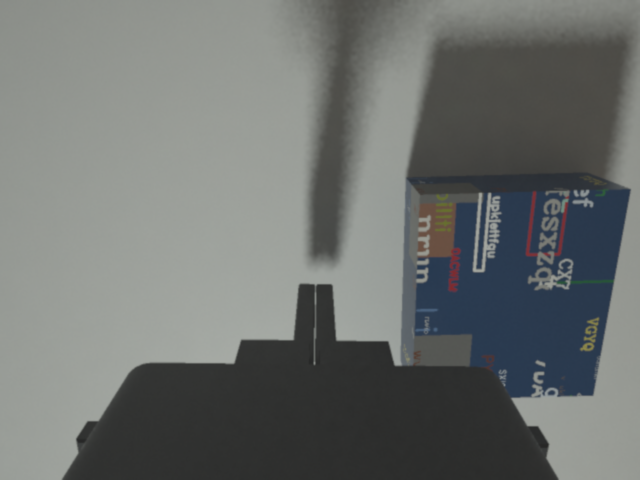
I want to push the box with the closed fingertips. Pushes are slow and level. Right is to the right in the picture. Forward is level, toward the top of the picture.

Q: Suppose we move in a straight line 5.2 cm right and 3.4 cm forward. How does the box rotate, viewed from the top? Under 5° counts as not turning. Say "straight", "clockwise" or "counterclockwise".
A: clockwise

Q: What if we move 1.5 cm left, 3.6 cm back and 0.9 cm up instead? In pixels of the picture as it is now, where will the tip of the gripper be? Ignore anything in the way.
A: [267, 434]

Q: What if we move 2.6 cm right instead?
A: [401, 316]
